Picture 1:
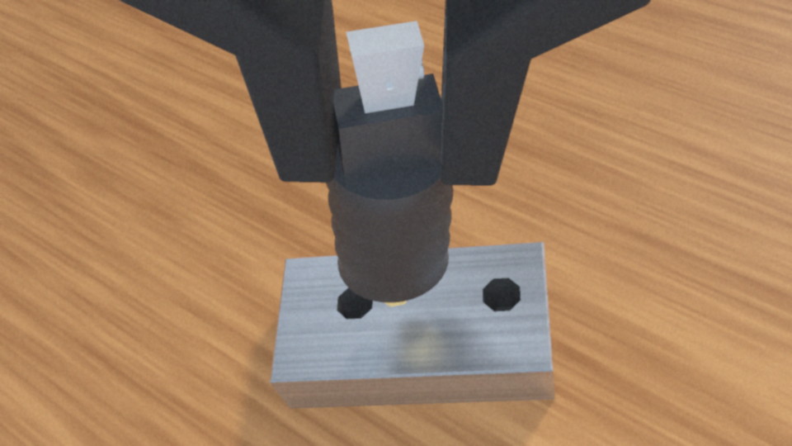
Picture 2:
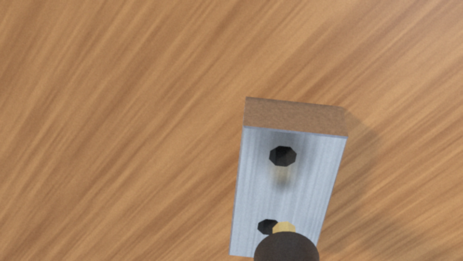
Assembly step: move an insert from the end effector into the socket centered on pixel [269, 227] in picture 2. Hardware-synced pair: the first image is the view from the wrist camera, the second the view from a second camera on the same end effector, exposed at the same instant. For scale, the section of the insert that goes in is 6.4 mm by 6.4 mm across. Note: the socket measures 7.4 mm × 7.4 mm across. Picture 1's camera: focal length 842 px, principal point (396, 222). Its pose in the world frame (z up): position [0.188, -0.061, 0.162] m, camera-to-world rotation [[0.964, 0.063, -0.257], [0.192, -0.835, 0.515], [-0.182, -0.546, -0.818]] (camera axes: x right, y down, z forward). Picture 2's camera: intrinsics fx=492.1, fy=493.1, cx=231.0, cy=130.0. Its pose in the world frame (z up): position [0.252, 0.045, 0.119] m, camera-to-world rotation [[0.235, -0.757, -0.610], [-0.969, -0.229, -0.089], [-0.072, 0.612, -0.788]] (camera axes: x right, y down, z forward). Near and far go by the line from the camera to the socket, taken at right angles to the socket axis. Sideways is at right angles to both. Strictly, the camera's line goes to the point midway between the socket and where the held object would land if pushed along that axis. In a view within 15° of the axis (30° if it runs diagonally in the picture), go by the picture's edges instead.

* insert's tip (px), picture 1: (394, 291)
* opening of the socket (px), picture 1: (354, 302)
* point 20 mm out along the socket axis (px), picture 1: (330, 251)
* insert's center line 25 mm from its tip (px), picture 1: (391, 220)
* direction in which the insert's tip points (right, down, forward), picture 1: [0.02, 0.54, 0.84]
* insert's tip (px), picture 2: (284, 230)
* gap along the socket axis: 9 mm
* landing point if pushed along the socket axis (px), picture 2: (283, 206)
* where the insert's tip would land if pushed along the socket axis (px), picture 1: (402, 313)
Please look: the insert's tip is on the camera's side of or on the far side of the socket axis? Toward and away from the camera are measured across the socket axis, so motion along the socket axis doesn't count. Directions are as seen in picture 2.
camera's side
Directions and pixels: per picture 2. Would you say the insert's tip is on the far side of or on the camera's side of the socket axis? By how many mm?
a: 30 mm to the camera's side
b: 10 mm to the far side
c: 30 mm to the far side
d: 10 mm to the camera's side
d
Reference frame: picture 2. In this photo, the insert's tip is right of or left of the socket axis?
right
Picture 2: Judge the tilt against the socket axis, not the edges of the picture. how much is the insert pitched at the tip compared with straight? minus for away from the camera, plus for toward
-9.4°
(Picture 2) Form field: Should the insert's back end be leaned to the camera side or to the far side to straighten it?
The back end should be leaned 9.4° to the far side.
